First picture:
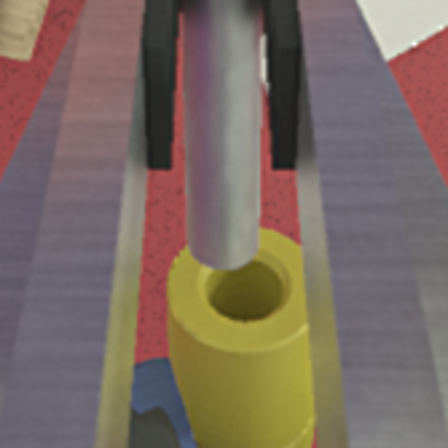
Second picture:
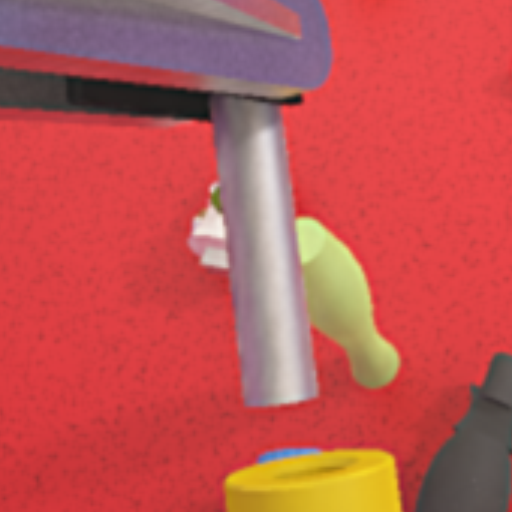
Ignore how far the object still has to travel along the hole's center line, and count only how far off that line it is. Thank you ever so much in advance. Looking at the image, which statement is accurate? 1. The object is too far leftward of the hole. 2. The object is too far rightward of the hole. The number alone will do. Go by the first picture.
1
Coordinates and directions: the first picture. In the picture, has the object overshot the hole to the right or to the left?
It has overshot to the left.
